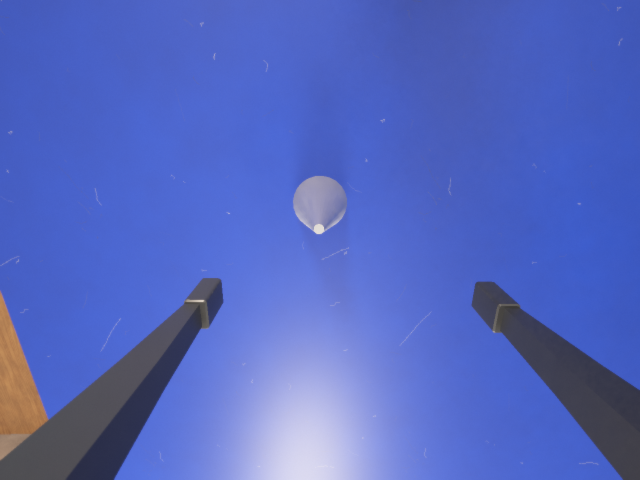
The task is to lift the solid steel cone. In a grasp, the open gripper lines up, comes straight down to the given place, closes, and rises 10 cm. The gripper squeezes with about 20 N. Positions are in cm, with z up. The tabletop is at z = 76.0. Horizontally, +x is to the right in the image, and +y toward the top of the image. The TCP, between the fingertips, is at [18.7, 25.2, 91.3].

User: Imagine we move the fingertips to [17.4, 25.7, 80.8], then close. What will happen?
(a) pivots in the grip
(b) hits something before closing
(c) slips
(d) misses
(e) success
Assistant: e

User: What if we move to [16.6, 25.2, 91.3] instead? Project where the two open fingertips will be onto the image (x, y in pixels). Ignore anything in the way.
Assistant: [168, 290] and [417, 293]

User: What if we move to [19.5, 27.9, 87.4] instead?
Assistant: [258, 201] and [461, 203]

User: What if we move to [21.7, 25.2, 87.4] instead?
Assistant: [306, 254] and [500, 256]

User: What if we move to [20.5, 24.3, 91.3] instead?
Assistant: [271, 313] and [515, 316]
